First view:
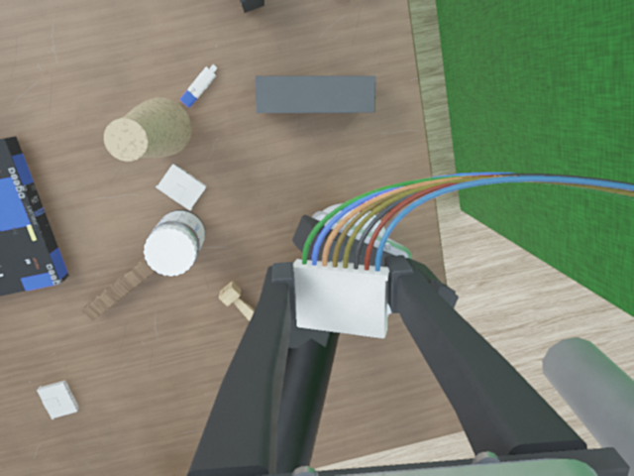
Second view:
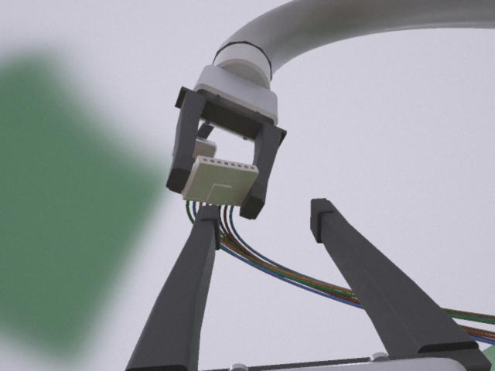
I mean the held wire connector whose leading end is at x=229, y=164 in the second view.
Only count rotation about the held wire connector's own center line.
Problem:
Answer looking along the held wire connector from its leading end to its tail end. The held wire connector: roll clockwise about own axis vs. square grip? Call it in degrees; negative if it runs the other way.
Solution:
-20.5
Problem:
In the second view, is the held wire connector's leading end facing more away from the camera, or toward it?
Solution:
Toward
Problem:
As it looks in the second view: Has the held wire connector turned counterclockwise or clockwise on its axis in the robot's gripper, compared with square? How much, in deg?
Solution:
Counterclockwise, 20.5 degrees
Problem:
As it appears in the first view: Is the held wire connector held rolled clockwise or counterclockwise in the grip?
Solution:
Clockwise
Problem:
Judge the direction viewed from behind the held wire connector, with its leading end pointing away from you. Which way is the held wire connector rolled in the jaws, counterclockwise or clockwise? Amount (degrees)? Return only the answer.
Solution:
Clockwise, 20.5 degrees
